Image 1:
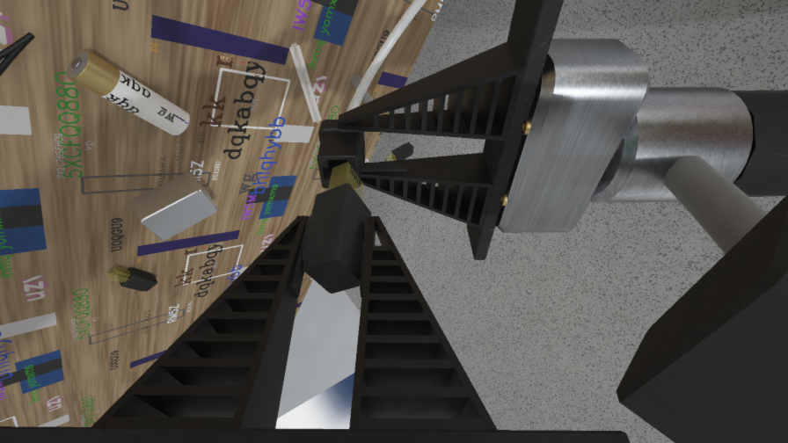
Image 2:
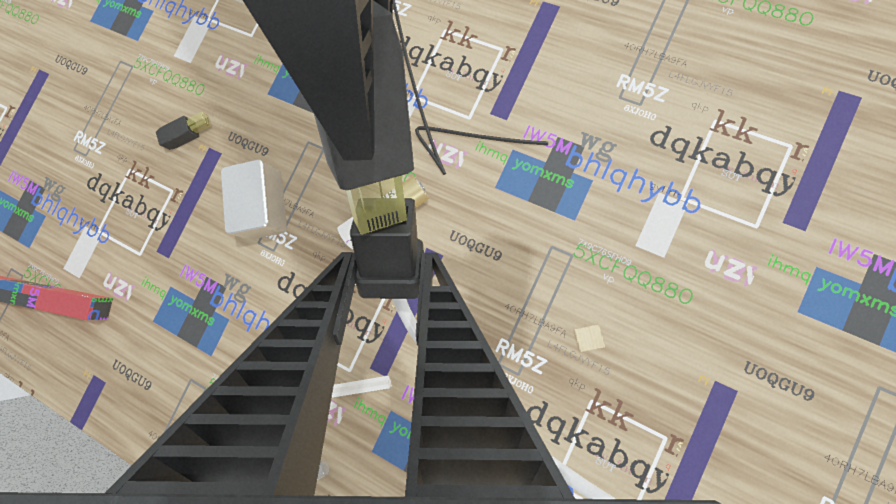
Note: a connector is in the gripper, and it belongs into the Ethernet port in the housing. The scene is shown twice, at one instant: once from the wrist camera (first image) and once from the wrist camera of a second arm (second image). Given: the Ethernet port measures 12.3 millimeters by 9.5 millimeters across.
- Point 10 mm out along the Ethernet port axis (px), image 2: (378, 182)
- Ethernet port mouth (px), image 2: (383, 214)
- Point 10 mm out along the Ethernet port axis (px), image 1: (336, 190)
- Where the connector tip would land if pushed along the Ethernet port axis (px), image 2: (380, 224)
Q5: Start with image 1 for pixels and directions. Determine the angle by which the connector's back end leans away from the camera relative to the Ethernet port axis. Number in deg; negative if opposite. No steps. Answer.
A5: 2
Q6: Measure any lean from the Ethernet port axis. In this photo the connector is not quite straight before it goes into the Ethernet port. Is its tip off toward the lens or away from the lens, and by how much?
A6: Toward the lens, 2°
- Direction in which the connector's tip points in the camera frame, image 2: [0.02, 0.72, 0.70]
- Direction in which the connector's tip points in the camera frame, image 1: [0.00, -0.73, 0.69]
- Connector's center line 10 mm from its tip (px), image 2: (373, 186)
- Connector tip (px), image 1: (348, 175)
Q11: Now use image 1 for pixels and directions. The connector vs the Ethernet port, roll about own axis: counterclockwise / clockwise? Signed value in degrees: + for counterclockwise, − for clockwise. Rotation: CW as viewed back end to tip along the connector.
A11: 26
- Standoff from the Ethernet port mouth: 1.4 mm
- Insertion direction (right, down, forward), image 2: [0.00, 0.70, 0.72]
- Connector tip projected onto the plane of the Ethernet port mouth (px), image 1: (348, 173)
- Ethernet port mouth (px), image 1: (338, 173)
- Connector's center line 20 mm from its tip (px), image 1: (342, 214)
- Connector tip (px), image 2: (380, 220)
